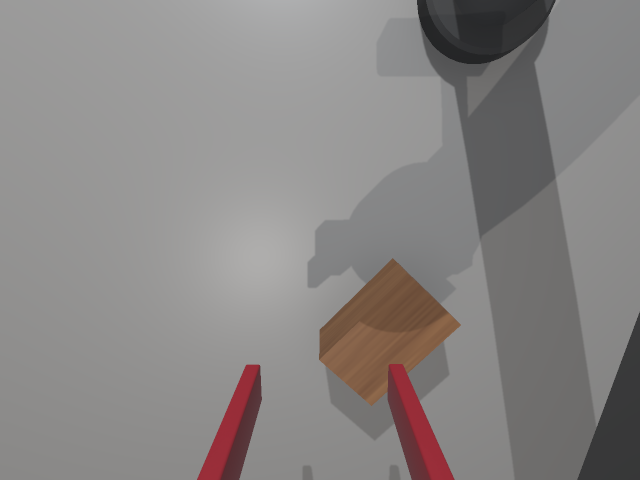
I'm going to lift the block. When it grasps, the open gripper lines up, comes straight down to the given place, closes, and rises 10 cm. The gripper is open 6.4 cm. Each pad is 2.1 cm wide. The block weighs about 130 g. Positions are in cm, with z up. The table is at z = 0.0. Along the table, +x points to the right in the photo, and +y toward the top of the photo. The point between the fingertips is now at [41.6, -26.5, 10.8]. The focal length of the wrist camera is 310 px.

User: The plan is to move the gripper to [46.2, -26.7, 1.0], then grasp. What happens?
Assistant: A finger hits the block on the way in.
